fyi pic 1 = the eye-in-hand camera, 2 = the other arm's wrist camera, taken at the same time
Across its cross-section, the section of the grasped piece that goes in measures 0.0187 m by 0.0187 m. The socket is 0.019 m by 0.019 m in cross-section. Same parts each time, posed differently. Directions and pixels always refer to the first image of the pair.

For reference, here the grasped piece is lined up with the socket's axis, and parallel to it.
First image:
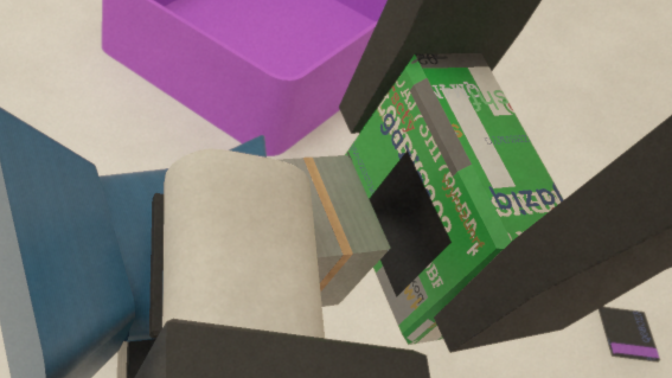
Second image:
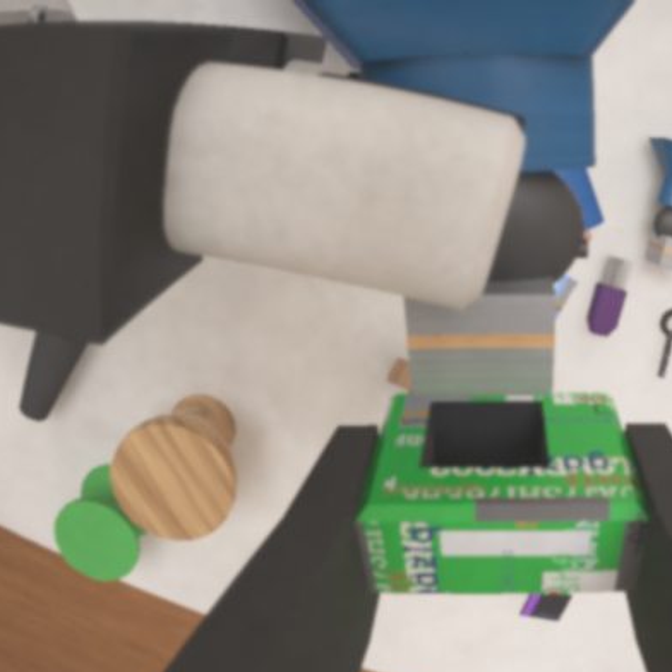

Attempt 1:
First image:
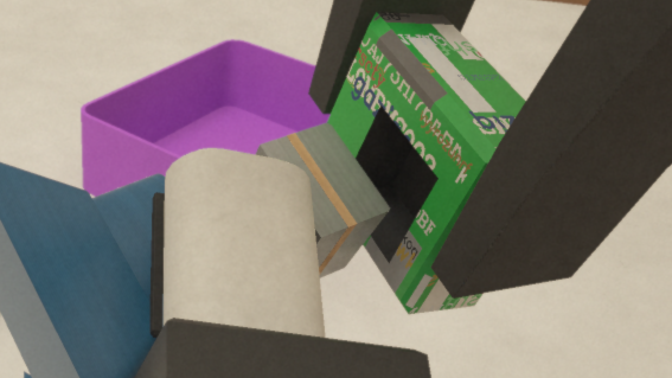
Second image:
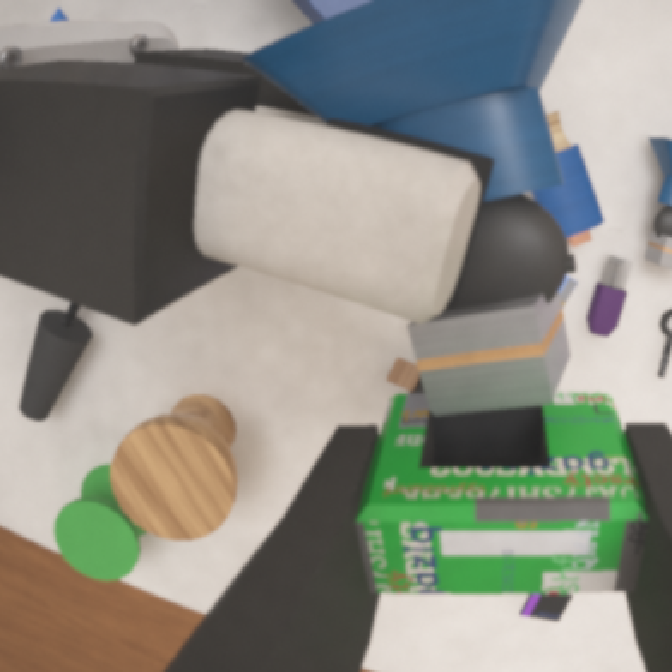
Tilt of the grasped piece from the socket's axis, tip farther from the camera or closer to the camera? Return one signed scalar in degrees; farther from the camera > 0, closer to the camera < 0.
2
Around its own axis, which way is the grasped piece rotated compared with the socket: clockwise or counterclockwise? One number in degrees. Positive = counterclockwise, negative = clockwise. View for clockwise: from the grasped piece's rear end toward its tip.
-13

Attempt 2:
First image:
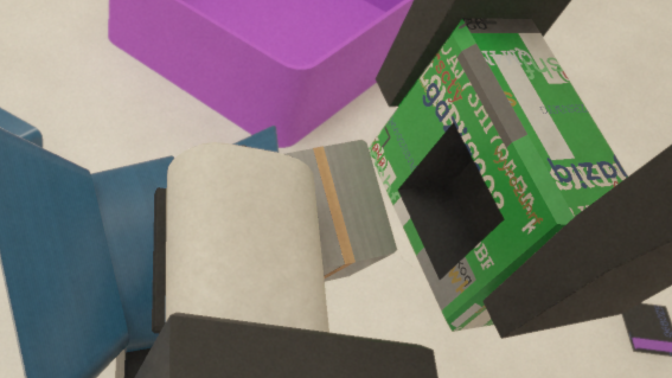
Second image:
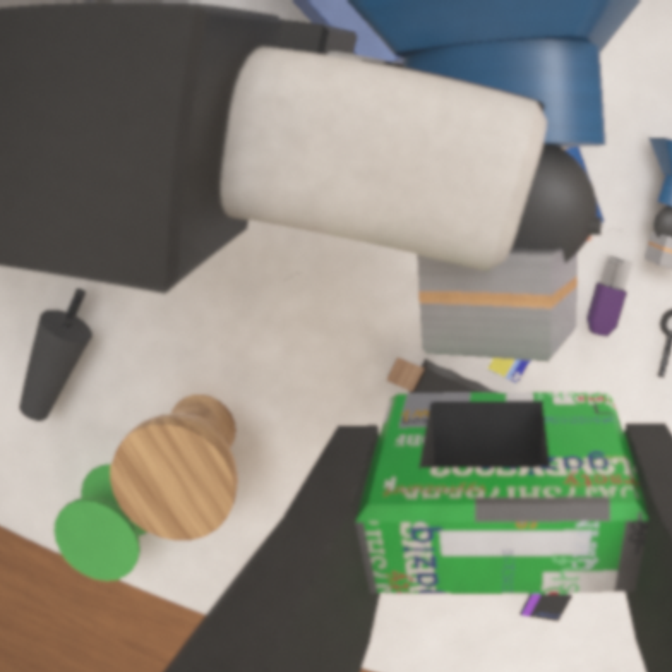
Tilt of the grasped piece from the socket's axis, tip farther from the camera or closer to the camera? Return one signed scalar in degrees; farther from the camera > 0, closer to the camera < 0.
-9
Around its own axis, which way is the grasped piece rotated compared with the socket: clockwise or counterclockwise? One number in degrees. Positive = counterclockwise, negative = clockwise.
-17

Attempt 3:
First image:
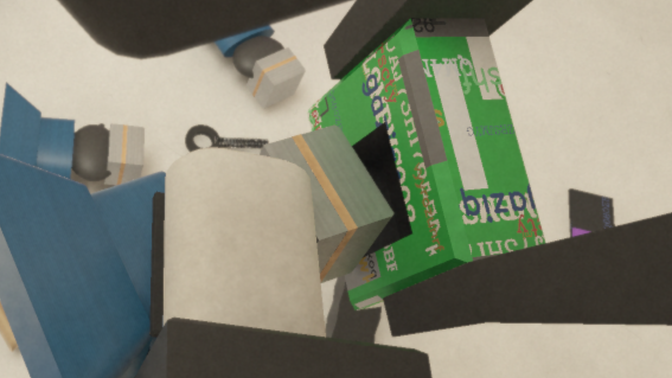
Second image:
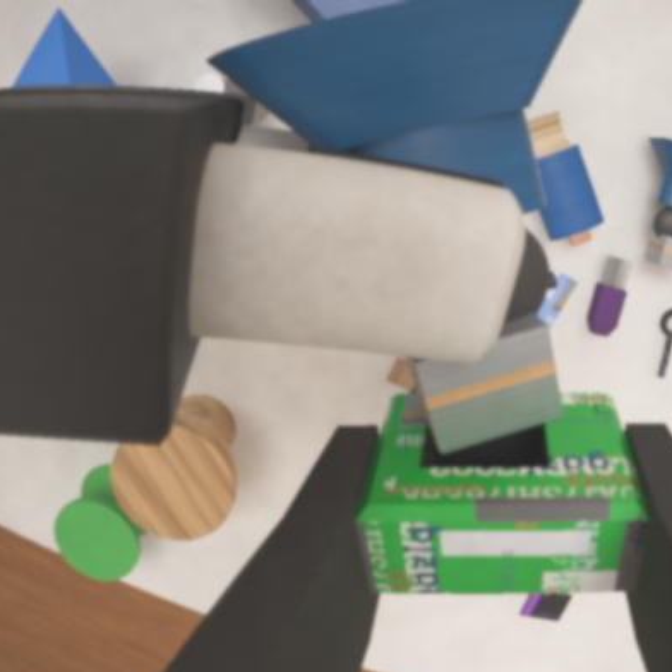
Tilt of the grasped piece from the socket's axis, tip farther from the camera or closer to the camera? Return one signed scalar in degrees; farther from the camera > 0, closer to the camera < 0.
-1
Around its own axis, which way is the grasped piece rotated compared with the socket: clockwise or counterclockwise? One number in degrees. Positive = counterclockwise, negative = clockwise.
16

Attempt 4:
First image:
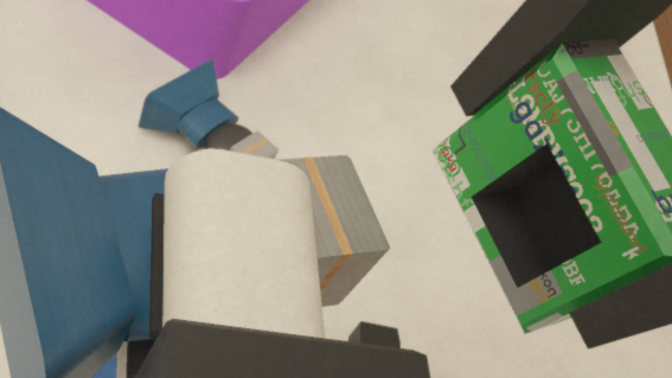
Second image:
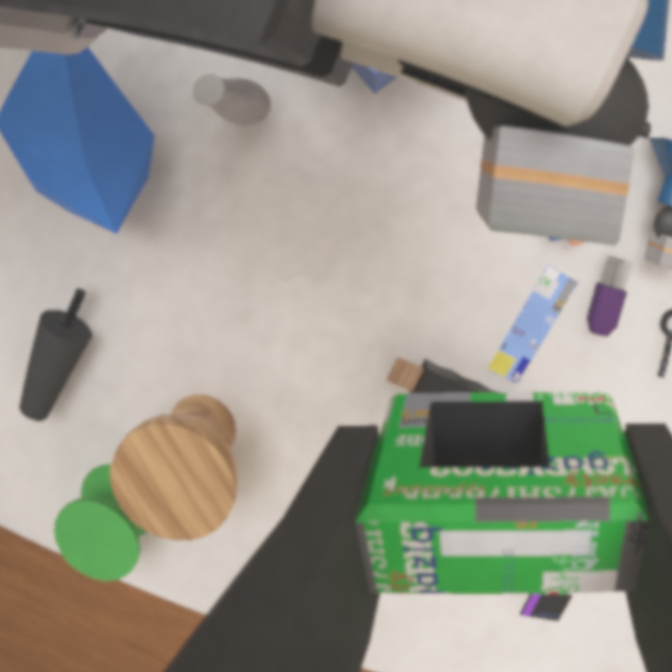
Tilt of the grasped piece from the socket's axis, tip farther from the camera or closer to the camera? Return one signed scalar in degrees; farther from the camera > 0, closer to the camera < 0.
-8
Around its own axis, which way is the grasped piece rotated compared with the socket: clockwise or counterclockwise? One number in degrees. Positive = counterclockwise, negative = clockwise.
7

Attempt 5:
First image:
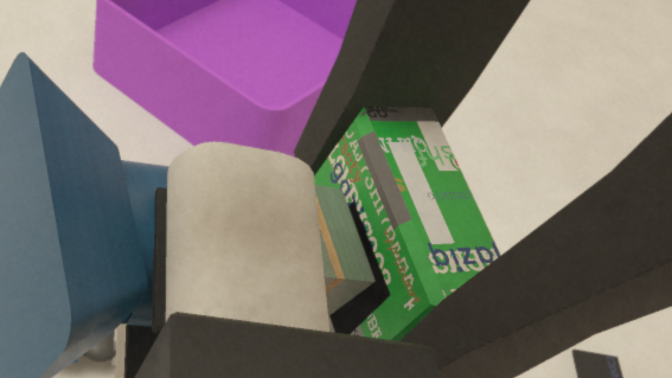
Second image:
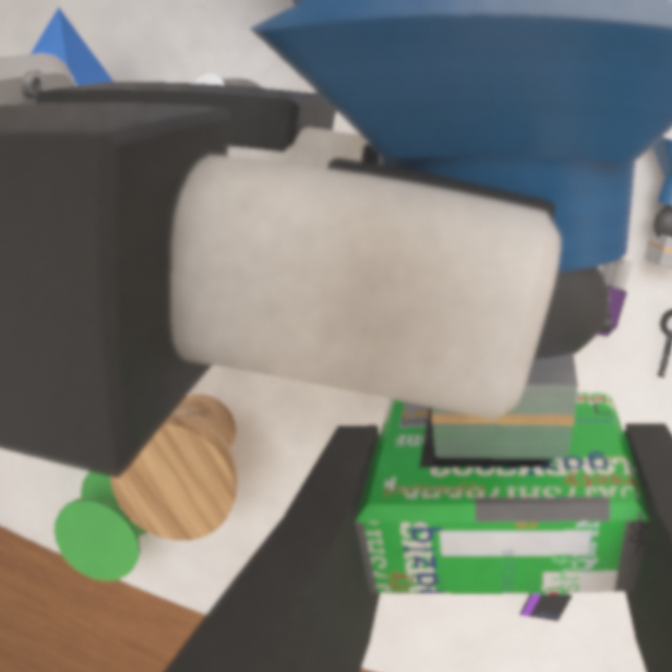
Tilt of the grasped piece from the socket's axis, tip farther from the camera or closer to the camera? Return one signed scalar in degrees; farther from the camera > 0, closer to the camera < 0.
11
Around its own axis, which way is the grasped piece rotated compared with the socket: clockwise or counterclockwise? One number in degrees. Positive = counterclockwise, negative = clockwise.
0
